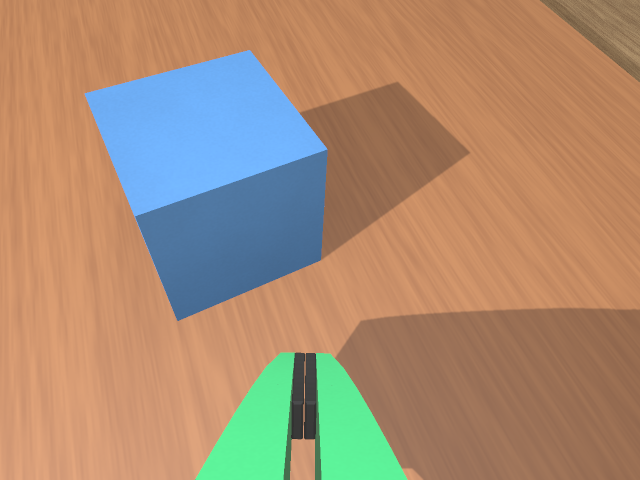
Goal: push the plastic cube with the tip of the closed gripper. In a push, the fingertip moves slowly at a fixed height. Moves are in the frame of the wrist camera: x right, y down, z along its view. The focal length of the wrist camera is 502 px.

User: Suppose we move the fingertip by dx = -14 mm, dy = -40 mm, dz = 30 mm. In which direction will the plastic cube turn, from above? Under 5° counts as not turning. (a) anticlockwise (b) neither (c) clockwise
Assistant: a

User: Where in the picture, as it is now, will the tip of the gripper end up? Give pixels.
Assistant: (262, 211)

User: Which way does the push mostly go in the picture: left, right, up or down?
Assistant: up

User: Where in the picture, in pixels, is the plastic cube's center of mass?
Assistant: (213, 184)

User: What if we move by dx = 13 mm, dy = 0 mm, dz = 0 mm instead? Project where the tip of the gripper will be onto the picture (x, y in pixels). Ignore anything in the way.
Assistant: (358, 368)
